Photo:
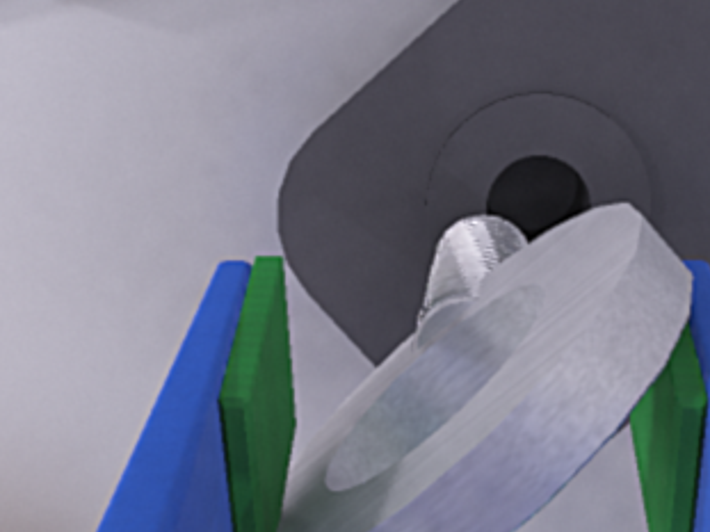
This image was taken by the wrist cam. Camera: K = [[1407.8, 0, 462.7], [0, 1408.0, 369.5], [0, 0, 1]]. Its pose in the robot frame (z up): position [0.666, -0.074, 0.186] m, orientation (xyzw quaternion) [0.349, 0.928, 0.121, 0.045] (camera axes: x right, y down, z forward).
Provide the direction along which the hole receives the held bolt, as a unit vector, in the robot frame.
[0.00, 0.00, -1.00]
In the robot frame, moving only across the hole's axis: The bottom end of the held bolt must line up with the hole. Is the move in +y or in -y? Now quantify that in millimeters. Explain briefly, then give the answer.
Move right ≈ 5.5 mm, along [-0.75, 0.66, 0.00]
Move down in the image ≈ -5.3 mm, along [0.66, 0.75, 0.00]
y: 5.5 × 0.66 + -5.3 × 0.75 = -0.3 mm
=> -y, 0.3 mm
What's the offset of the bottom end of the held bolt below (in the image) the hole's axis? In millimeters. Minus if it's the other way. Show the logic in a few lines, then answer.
Tip at (484, 260), hole at (538, 207)
Gap along the axis ≈ 1.0 mm
Pushed straight in, it lands at (484, 258)
Its miss has a component of 51.1 px down in the image
Scale that way ≈ 9.71 px/mm
Offset = 51.1 / 9.71 = 5.3 mm
=> +5.3
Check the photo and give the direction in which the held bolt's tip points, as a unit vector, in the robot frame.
[-0.12, -0.04, -0.99]
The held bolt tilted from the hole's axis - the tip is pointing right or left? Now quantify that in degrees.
Right, 4 degrees
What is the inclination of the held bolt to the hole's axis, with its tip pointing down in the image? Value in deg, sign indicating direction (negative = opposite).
-6
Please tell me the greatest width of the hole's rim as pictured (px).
105 px
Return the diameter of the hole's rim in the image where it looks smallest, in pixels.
103 px
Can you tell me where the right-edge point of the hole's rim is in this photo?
(590, 207)
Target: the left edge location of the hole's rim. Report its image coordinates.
(486, 207)
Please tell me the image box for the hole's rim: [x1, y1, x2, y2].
[486, 155, 590, 259]
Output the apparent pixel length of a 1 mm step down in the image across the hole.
9.8
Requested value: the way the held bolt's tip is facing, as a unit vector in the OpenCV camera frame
[0.06, -0.36, 0.93]
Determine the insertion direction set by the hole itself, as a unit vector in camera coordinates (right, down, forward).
[0.00, -0.26, 0.97]
